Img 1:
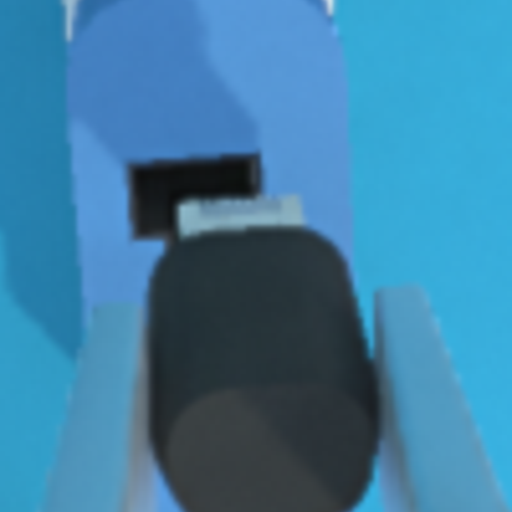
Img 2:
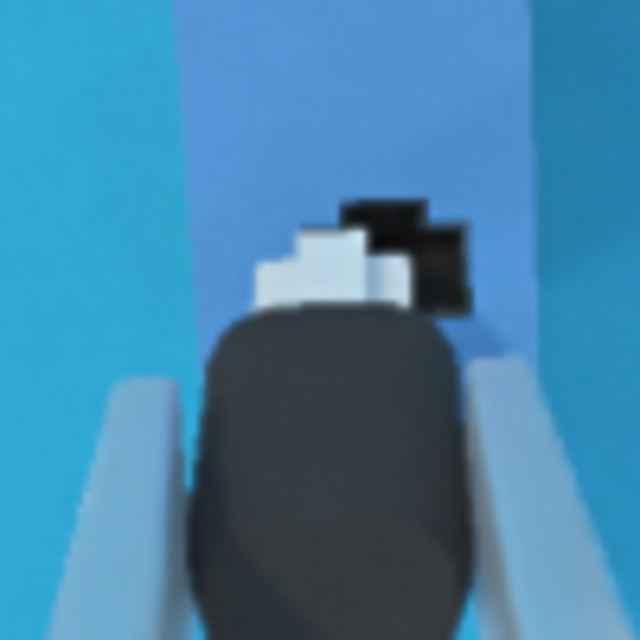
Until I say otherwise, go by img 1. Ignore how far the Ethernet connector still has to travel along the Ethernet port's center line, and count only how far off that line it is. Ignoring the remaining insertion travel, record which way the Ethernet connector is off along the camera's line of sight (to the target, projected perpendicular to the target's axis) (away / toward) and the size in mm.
Away, 1.4 mm
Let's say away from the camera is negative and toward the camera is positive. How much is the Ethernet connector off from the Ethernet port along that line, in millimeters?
-1.4 mm
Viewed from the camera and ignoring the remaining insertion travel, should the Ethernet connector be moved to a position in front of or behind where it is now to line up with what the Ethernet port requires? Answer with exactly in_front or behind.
in_front
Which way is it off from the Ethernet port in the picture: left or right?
Right
